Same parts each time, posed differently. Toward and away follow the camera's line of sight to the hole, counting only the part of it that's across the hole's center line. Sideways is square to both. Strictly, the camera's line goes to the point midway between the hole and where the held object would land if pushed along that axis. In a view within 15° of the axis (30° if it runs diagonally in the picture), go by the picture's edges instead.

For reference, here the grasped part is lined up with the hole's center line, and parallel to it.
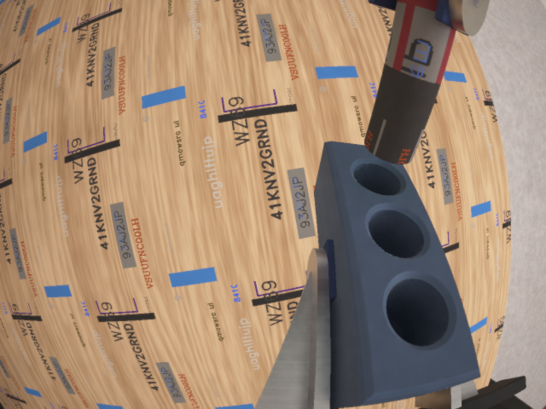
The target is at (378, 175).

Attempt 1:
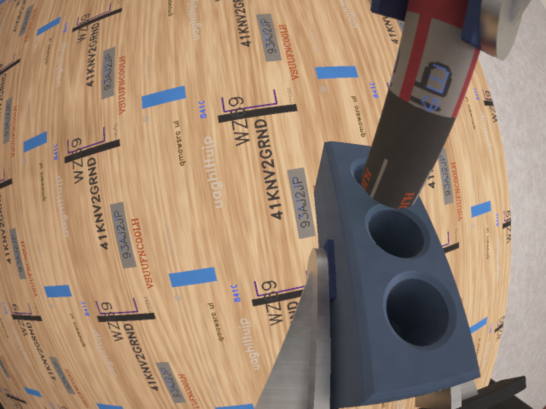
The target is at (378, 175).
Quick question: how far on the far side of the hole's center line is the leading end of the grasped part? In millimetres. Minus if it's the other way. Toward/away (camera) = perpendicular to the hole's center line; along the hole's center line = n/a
-17.5
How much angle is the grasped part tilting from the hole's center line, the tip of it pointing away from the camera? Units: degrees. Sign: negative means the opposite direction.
0

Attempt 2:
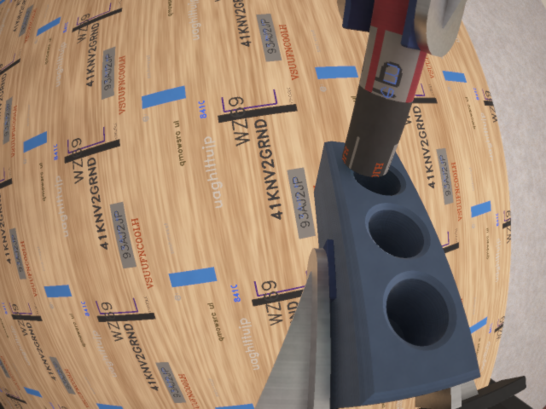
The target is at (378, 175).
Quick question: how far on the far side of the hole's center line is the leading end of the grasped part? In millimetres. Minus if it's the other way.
1.2
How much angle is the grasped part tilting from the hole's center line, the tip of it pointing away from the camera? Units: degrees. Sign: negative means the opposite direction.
0
